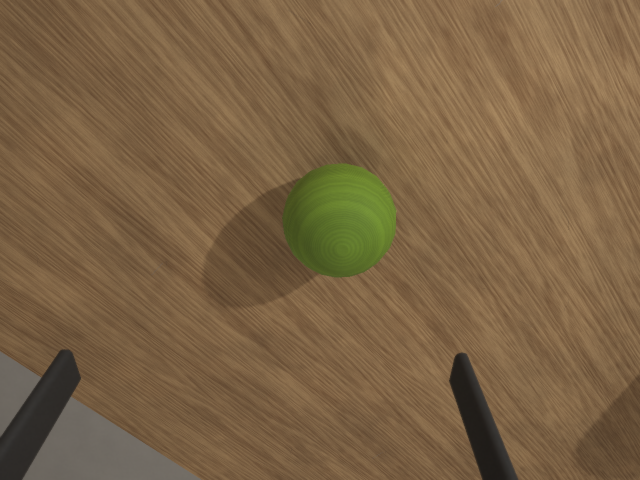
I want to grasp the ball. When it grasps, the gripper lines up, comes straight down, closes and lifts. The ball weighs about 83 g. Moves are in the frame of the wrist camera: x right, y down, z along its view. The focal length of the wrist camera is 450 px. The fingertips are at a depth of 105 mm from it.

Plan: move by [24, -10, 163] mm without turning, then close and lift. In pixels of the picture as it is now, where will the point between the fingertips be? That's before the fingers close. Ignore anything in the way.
[338, 272]

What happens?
It slips out as the fingers close.
